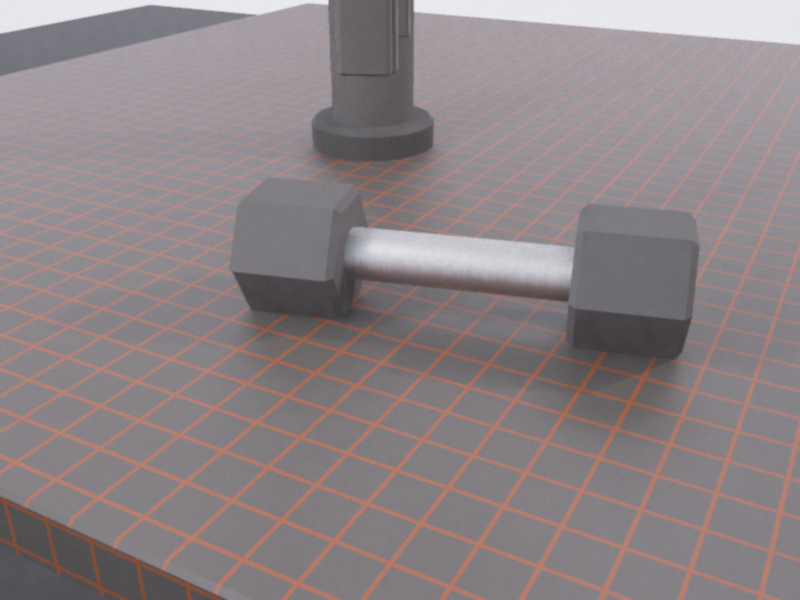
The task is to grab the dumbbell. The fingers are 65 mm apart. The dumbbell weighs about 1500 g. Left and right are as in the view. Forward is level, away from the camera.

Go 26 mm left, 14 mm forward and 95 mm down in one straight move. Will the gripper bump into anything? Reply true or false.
true
